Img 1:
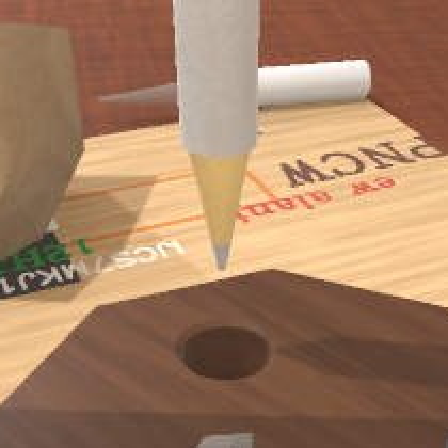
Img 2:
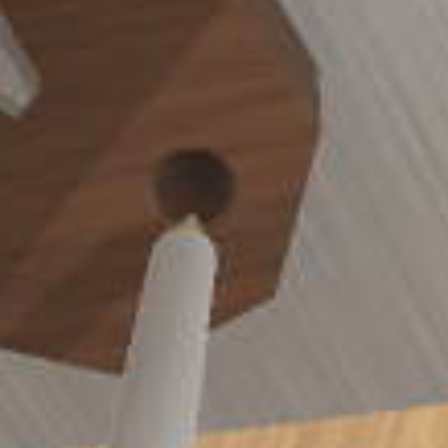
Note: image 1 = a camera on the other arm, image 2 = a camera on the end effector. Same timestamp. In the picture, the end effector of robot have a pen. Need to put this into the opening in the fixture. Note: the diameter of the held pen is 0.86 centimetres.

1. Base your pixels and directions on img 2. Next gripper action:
It's lined up and straight, so slide it straight in.
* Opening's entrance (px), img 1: (226, 347)
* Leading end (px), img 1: (221, 269)
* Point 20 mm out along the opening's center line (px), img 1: (224, 211)
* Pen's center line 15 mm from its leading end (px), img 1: (219, 154)
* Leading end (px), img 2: (191, 216)
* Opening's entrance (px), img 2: (191, 189)
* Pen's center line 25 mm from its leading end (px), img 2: (179, 282)
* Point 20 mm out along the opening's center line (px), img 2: (182, 236)
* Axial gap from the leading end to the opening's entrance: 11.8 mm
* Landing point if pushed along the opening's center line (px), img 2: (196, 189)
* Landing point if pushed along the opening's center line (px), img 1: (223, 345)
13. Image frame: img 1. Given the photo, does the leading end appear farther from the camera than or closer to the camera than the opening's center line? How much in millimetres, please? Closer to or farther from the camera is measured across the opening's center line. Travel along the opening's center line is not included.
0.6 mm farther
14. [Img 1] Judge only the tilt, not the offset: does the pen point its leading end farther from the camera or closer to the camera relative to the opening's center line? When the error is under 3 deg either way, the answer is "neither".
neither
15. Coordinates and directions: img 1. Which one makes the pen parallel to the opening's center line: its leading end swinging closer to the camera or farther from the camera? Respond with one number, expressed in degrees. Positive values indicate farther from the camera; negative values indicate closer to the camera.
0
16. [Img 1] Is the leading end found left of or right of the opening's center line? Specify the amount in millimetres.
0.4 mm left
